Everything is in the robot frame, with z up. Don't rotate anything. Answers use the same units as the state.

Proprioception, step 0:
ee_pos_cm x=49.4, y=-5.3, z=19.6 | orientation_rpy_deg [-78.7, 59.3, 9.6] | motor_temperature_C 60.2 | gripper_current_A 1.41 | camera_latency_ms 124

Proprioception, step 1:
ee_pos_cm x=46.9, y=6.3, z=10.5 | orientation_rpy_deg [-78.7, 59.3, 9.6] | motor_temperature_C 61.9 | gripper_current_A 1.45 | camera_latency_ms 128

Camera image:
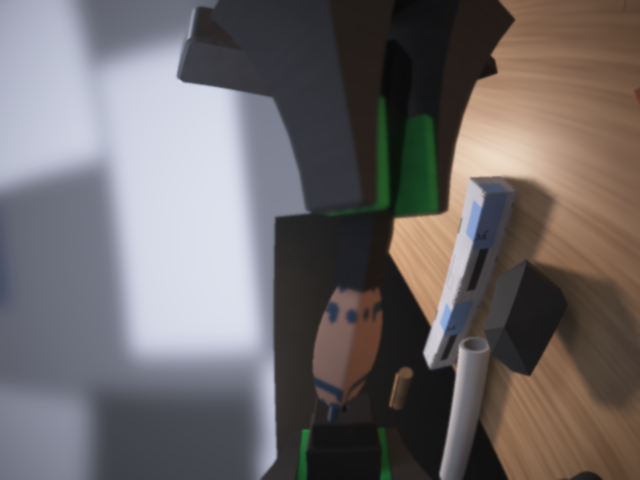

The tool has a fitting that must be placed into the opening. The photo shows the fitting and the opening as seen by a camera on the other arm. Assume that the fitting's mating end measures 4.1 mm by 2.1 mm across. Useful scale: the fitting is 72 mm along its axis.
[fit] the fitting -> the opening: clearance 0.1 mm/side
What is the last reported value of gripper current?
1.45 A
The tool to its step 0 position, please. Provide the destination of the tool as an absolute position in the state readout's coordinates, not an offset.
x=49.4, y=-5.3, z=19.6
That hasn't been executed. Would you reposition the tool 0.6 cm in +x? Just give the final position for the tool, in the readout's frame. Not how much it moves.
x=47.5, y=6.3, z=10.5
